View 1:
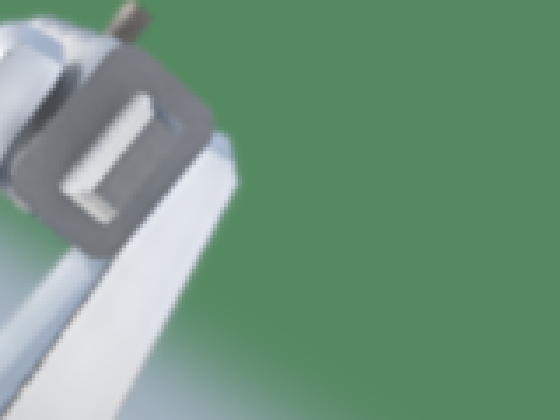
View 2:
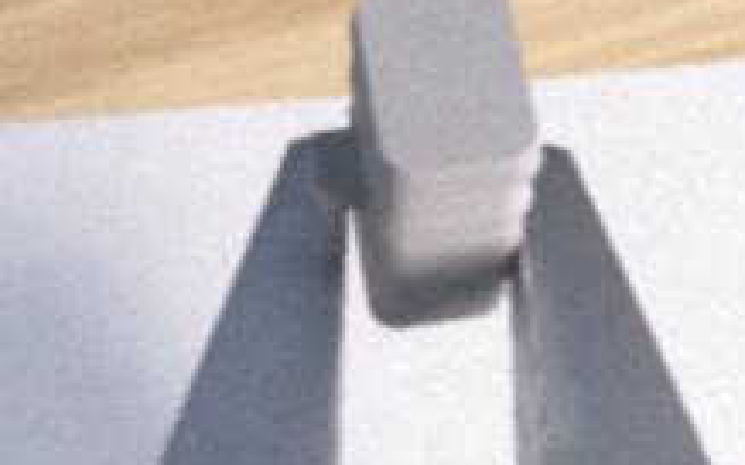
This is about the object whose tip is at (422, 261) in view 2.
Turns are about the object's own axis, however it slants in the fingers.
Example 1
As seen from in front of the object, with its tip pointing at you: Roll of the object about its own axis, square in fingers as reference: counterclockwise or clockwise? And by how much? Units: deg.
11° clockwise
